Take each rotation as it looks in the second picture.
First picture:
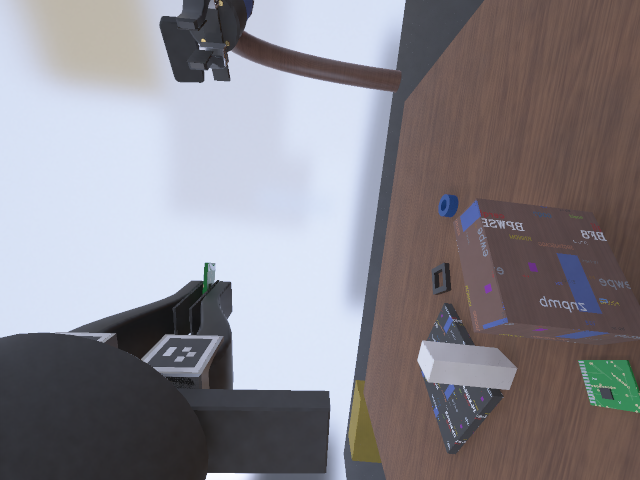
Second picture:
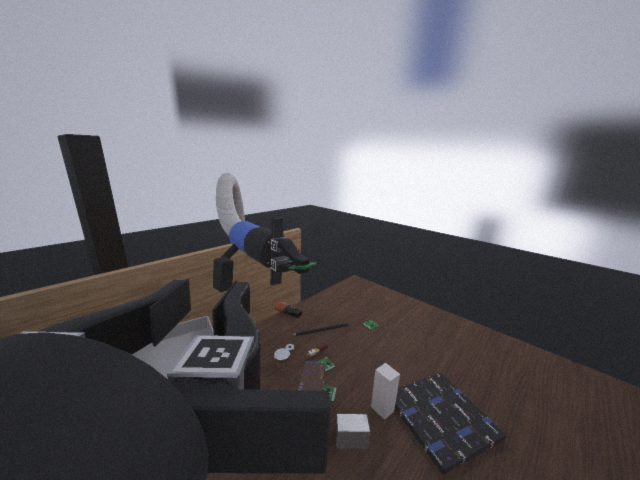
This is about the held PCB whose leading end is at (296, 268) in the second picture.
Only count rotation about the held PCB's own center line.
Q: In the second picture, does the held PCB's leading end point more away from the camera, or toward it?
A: toward

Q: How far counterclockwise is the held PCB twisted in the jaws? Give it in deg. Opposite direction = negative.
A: 13
